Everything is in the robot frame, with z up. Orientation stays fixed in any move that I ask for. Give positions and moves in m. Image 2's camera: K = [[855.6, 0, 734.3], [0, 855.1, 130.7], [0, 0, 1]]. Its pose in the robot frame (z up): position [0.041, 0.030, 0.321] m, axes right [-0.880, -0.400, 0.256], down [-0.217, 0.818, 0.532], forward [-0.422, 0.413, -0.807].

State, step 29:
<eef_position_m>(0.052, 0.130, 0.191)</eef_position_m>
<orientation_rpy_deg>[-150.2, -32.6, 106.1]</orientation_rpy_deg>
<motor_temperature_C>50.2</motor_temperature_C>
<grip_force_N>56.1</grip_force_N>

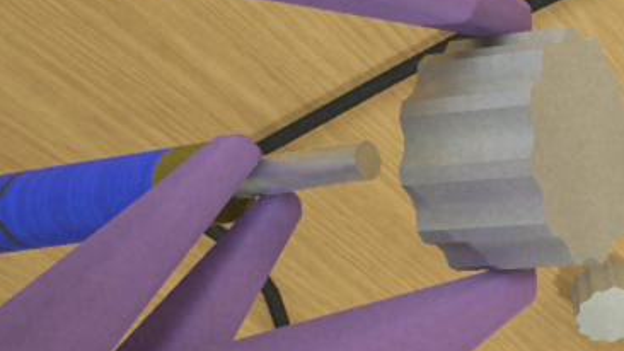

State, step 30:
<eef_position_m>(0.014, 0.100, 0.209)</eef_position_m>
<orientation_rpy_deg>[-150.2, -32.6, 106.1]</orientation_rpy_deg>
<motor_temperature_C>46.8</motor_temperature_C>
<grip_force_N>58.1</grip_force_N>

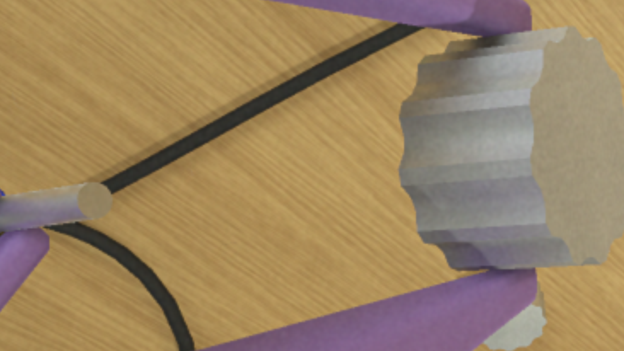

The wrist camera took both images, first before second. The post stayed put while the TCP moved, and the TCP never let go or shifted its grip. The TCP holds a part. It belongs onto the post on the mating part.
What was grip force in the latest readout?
58.1 N

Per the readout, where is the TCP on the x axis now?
0.014

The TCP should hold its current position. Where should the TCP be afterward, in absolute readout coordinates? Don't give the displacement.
(0.014, 0.100, 0.209)
